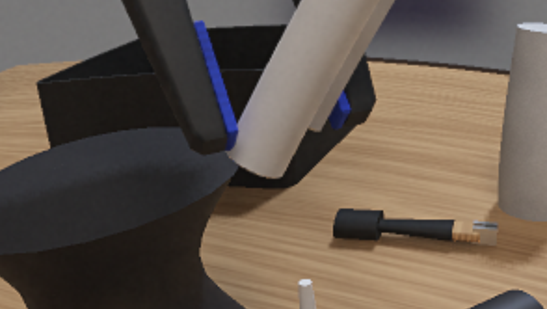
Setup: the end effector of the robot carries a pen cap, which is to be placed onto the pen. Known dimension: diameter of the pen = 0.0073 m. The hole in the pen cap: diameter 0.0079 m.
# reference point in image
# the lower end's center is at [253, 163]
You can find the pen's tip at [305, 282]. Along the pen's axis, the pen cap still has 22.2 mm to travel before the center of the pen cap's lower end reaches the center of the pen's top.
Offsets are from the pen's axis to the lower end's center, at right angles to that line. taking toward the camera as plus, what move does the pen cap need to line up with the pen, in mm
+1.5 mm
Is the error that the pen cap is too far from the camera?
Yes
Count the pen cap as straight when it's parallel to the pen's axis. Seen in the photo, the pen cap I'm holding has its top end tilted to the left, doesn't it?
No
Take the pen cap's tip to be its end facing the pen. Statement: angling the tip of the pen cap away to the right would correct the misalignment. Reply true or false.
true
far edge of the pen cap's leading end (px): [253, 152]
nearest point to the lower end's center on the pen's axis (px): [294, 161]
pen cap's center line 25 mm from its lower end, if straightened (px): [238, 8]
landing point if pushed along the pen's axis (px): [268, 282]
